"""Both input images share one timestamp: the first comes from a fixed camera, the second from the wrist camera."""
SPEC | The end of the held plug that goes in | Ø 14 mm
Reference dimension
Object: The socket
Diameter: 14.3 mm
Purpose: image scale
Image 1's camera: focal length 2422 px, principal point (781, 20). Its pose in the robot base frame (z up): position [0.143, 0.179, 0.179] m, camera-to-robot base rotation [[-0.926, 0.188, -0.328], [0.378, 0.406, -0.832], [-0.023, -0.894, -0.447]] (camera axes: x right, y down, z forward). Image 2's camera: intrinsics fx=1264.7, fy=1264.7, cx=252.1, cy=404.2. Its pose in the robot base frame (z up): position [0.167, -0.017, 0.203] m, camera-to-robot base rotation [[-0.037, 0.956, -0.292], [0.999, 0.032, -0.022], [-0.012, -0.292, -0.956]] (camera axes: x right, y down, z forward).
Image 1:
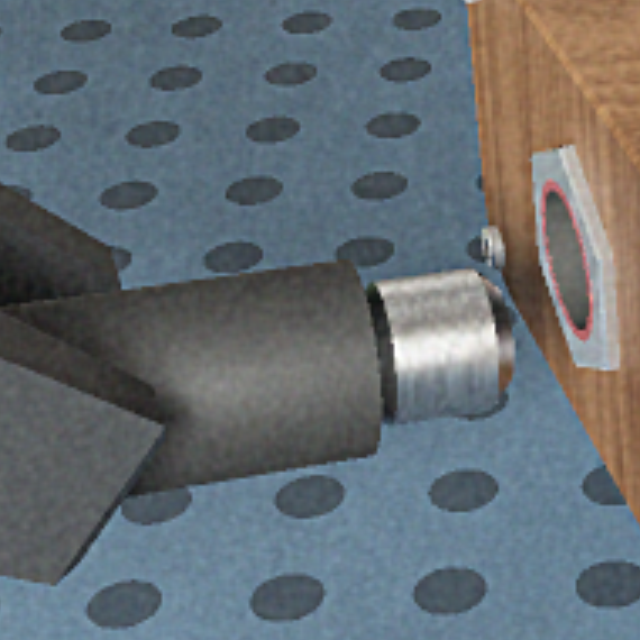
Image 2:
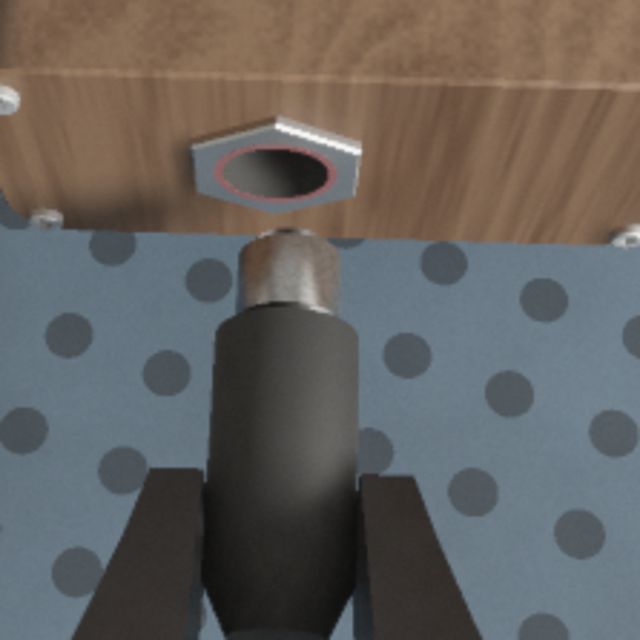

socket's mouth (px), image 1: (566, 260)
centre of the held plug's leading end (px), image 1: (500, 335)
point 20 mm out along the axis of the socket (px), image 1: (367, 306)
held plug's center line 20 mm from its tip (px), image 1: (296, 367)
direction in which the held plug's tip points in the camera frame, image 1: [0.93, -0.10, 0.36]
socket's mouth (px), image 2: (275, 174)
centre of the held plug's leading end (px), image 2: (290, 246)
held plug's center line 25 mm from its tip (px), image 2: (284, 417)
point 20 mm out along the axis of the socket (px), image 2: (270, 314)
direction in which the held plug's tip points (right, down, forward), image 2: [0.04, -0.92, 0.38]
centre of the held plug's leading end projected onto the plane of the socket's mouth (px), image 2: (292, 193)
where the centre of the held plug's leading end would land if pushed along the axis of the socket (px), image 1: (577, 317)

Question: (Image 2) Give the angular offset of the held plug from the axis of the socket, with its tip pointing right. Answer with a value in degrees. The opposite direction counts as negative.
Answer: 0

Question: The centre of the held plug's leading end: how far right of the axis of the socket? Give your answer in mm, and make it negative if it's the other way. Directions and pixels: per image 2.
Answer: +2

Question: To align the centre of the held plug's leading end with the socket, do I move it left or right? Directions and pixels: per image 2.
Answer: left

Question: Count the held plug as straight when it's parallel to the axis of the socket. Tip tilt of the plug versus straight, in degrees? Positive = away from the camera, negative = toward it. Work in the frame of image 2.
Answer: +5°

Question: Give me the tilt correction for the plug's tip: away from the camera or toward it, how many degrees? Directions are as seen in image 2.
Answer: Toward the camera, 5°

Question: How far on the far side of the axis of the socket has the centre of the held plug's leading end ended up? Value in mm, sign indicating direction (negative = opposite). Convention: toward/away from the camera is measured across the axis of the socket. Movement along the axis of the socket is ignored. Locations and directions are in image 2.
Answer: +5

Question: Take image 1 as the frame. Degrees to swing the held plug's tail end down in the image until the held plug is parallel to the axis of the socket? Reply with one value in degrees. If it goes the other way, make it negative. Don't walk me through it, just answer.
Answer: +5
